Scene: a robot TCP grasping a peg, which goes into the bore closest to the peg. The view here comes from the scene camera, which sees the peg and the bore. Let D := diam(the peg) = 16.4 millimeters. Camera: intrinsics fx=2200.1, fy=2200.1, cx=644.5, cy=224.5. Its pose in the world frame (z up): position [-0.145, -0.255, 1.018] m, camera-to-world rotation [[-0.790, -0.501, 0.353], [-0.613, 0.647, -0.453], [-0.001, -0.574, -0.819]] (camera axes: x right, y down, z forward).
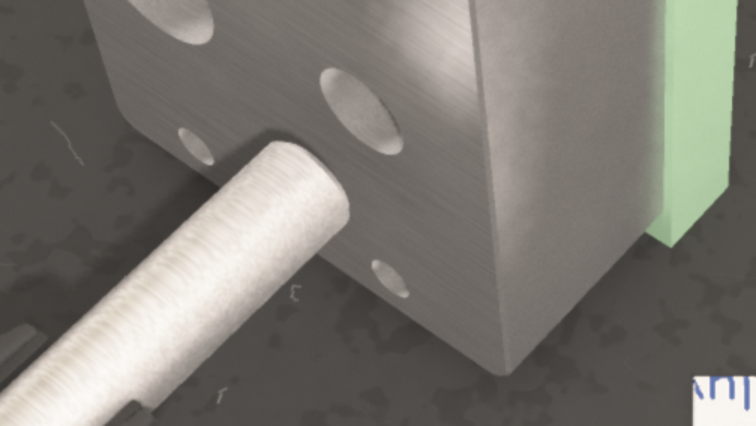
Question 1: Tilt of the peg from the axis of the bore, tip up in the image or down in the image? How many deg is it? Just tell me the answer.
0.3° up
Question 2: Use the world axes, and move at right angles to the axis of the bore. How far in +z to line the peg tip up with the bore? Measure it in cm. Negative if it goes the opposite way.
0.36
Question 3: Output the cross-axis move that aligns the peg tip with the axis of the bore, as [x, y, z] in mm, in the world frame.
[0.6, 0.0, 3.6]
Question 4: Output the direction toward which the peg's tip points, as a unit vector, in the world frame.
[0.00, -1.00, 0.01]
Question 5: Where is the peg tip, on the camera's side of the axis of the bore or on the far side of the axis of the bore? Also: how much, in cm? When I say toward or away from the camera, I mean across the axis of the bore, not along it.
0.27 cm to the far side
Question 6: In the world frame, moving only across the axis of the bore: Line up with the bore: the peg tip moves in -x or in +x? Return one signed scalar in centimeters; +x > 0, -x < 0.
0.06
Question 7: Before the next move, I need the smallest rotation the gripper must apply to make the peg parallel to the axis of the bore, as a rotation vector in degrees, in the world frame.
[1, 0, 0]
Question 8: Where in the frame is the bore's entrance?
(361,111)
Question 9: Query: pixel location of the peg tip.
(313,178)
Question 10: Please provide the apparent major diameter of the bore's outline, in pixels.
110
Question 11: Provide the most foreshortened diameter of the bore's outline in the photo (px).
44
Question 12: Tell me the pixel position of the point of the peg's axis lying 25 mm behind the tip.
(195,290)
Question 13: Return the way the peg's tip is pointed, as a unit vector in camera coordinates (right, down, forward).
[0.61, -0.65, 0.44]
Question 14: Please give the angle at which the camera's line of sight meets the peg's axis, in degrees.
68.9
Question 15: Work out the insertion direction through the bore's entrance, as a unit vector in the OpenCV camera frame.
[0.61, -0.65, 0.45]
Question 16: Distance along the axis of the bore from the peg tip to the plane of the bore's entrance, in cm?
1.20 cm
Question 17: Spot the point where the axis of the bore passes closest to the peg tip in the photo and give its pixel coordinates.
(307,162)
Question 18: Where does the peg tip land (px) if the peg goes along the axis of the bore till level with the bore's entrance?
(367,128)
